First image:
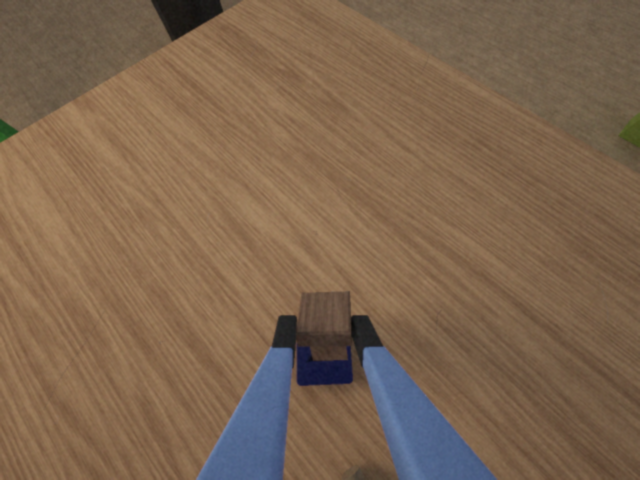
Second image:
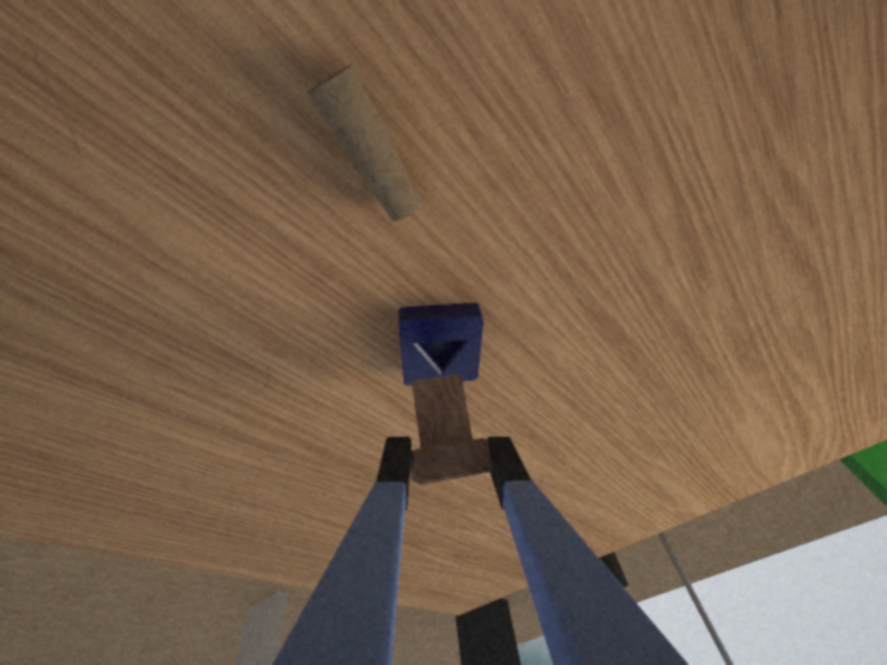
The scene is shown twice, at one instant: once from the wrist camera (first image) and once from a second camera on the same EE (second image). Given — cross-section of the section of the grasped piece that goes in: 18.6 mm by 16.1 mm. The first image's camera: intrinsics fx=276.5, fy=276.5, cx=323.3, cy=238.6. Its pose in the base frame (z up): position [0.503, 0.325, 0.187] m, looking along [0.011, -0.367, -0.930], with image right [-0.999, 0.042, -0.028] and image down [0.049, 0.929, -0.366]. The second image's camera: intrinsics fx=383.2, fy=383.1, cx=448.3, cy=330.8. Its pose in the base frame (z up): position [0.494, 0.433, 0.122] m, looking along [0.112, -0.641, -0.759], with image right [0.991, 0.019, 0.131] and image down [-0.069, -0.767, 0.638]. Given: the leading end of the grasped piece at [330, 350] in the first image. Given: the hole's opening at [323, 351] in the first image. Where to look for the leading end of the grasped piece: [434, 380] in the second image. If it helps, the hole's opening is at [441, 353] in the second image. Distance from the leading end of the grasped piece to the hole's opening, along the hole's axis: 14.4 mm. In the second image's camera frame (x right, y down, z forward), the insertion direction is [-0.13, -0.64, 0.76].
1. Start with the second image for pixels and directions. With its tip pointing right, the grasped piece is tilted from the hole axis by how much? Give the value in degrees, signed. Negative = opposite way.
0
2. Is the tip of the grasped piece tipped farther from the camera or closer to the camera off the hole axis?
Closer
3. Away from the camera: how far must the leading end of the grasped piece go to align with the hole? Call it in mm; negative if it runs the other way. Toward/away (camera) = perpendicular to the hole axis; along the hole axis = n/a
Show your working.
Tip at [434, 380], hole at [441, 353]
Gap along the axis ≈ 14.4 mm
Pushed straight in, it lands at [431, 354]
Its miss has a component of 0.8 px closer to the camera
Scale that way ≈ 1.79 px/mm
Offset = 0.8 / 1.79 = 0.4 mm
=> 0.4
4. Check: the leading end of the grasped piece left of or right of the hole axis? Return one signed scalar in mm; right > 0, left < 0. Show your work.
Tip at [434, 380], hole at [441, 353]
Gap along the axis ≈ 14.4 mm
Pushed straight in, it lands at [431, 354]
Its miss has a component of 10.6 px left
Scale that way ≈ 2.47 px/mm
Offset = 10.6 / 2.47 = 4.3 mm
=> -4.3
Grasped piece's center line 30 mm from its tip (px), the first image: [324, 316]
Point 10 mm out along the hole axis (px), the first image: [323, 351]
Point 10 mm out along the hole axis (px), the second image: [444, 371]
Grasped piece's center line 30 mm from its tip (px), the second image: [447, 463]
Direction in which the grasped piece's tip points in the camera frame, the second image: [-0.16, -0.94, 0.30]
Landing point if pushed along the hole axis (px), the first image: [330, 350]
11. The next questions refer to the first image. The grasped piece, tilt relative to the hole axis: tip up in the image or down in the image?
Down
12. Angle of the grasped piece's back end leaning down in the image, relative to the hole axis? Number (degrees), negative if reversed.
-32
